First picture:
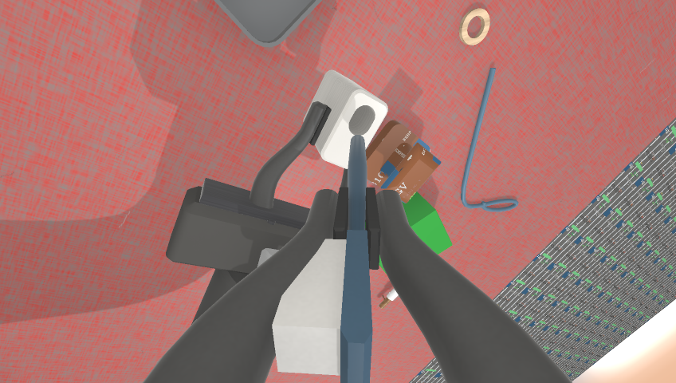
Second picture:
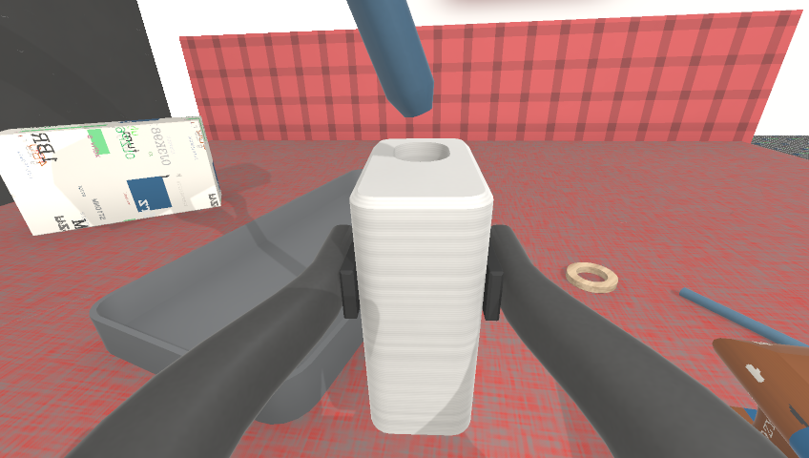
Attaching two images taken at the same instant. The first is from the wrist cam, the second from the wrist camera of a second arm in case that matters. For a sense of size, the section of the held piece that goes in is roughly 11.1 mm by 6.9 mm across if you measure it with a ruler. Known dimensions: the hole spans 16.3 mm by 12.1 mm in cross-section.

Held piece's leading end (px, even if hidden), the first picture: [357, 144]
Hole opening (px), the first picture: [361, 120]
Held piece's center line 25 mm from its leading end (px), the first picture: [357, 158]
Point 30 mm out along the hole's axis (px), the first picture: [385, 143]
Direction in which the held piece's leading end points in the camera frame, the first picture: [0.06, -0.39, 0.92]
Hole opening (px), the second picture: [421, 151]
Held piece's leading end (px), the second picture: [418, 112]
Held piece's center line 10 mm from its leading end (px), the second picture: [396, 54]
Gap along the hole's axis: 9 mm
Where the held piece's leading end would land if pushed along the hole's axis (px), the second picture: [418, 164]
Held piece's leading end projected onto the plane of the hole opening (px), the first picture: [351, 137]

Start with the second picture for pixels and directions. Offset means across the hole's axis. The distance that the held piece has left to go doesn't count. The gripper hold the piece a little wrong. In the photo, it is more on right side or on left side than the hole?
Left side

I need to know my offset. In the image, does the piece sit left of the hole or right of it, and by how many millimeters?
Left of it, 1 mm

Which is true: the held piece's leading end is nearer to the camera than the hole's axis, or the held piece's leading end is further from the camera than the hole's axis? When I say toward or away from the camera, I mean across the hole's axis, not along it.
Nearer

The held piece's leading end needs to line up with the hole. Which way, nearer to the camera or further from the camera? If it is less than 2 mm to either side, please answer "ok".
Further

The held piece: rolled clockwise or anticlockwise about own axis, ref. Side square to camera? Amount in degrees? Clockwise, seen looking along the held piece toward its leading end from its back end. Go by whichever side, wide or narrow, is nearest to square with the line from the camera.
25° anticlockwise

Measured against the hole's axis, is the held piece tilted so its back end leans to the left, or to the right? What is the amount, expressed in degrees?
21° left

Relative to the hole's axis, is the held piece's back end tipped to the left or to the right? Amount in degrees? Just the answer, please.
21° left

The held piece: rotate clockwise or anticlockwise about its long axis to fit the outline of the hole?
Clockwise

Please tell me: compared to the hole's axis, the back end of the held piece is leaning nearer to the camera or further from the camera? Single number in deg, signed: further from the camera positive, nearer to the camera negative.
-1

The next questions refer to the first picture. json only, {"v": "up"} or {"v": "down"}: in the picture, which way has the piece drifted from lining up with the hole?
{"v": "down"}

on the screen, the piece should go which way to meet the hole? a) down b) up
b

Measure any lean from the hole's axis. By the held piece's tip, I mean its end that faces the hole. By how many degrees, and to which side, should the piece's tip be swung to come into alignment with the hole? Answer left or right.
19 degrees, left

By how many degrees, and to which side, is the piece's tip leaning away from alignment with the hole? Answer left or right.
19 degrees, right
